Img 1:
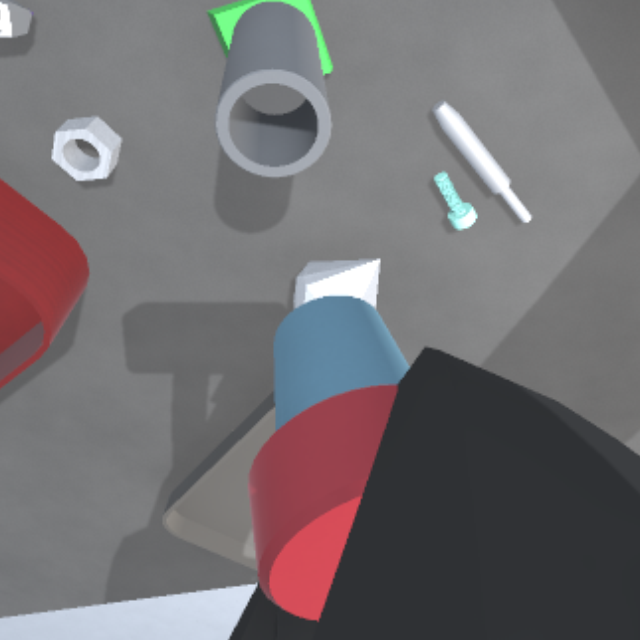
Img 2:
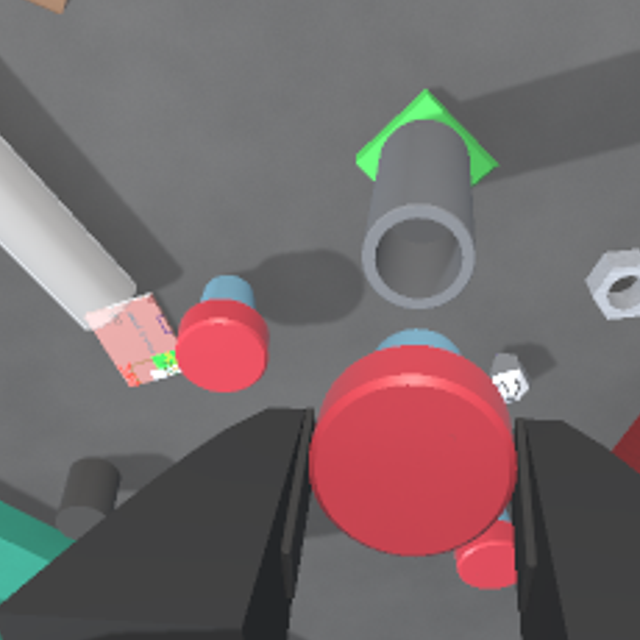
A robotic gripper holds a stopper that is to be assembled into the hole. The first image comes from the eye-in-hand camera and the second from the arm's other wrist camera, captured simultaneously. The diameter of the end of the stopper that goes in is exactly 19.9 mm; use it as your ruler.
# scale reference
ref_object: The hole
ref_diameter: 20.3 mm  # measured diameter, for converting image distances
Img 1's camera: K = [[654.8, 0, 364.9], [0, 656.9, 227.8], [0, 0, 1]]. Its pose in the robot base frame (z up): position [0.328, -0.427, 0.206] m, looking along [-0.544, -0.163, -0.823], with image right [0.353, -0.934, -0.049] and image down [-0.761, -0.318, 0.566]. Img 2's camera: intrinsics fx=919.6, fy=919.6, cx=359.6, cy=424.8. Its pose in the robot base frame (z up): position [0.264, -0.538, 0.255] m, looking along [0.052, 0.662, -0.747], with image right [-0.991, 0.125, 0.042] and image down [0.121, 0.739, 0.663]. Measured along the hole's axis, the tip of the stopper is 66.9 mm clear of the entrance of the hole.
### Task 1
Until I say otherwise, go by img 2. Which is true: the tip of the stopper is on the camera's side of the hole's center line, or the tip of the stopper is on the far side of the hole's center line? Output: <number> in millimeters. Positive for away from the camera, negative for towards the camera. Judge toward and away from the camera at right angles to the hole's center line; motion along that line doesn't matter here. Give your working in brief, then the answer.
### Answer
Img 2: tip at (417, 375), hole at (418, 259)
Img 1: tip at (329, 337), hole at (273, 126)
Let g be the gap along the axis, d the offset away from img 2's camera, and s the offset to the right in img 2
s ≈ 0.9 mm
In img 2 it looks 18.8 mm out along the axis: 0.41 g + 0.91 d = 18.8
In img 1 it looks 30.2 mm out along the axis: 0.39 g - 0.37 d + 0.85 s = 30.2
Solving: g = 66.6 mm, d = -9.3 mm
=> -9.3

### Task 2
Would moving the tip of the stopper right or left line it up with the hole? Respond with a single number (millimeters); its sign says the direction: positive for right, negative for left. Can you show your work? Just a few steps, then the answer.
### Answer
Tip at (417, 375), hole at (418, 259)
Gap along the axis ≈ 66.9 mm
Pushed straight in, it lands at (424, 220)
Its miss has a component of 4.1 px right
Scale that way ≈ 4.39 px/mm
Offset = 4.1 / 4.39 = 0.9 mm
=> -0.9

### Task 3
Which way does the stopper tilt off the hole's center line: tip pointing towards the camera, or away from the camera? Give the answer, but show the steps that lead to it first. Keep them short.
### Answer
If it were straight, the stopper would be seen about 31° from end-on
It's seen about 23° from end-on
Its rear end leans 31 - 23 = 8° towards the camera, so its tip points away from the camera
=> away
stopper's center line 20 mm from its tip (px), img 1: (361, 451)
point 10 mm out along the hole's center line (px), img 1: (273, 144)
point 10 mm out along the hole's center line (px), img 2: (417, 278)
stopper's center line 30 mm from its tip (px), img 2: (412, 461)
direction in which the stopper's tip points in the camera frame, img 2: [0.08, -0.44, 0.89]
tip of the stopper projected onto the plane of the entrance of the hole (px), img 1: (310, 146)

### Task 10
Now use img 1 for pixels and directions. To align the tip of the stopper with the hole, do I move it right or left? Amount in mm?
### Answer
left, 8.1 mm

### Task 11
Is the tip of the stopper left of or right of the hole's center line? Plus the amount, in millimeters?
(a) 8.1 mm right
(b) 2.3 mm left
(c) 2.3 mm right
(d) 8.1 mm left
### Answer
a
